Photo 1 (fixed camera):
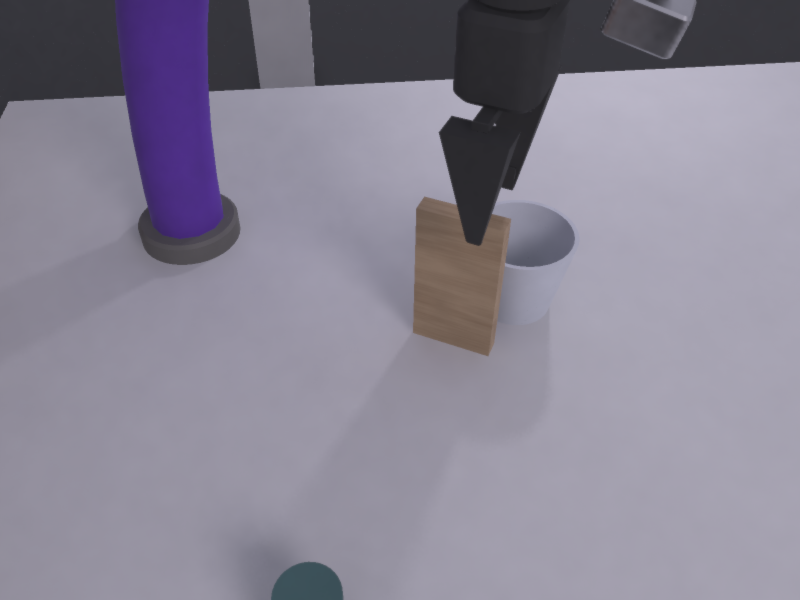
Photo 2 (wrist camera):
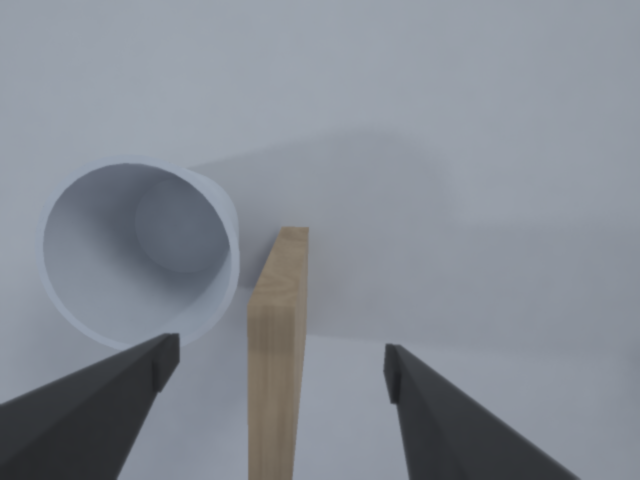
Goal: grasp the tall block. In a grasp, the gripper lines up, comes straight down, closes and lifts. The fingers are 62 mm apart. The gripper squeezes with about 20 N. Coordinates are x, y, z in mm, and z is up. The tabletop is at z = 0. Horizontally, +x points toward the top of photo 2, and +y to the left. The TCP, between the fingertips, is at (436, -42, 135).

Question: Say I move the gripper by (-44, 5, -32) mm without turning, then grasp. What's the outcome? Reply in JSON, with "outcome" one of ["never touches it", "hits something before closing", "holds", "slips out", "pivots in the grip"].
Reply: {"outcome": "holds"}

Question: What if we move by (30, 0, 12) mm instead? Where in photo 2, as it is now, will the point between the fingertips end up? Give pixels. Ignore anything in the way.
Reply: (276, 267)

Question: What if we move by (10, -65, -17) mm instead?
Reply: (481, 301)

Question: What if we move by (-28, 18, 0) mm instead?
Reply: (228, 432)

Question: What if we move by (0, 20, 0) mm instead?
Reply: (215, 351)

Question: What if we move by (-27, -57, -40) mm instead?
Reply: (437, 371)

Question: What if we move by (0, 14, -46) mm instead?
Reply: (256, 300)

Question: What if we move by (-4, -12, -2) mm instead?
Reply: (320, 361)
